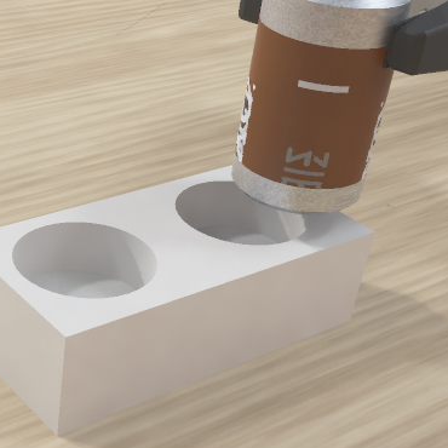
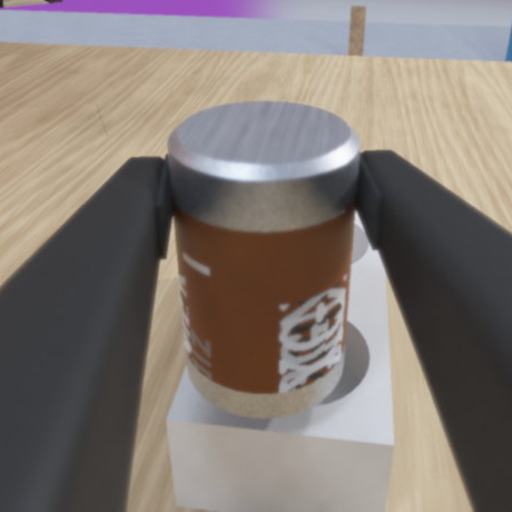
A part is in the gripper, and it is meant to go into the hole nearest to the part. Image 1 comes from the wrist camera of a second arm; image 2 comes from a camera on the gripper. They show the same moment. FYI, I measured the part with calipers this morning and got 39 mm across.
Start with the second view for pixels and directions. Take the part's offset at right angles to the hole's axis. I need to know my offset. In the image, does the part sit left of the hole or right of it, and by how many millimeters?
Left of it, 8.1 mm
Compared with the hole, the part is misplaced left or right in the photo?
Left
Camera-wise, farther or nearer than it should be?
Nearer
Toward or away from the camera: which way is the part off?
Toward the camera
